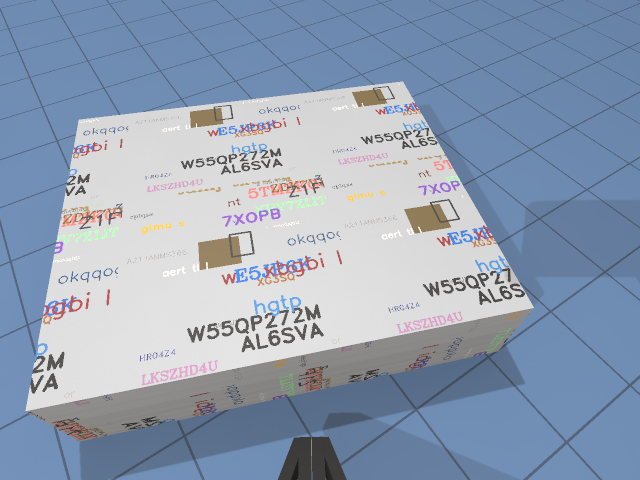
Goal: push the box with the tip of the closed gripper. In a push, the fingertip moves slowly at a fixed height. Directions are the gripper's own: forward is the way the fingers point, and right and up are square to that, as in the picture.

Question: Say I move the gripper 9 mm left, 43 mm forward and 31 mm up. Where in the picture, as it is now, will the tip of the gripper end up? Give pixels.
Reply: (282, 271)

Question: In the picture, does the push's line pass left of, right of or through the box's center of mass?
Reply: Through it

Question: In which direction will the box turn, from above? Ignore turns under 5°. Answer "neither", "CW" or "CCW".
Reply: neither
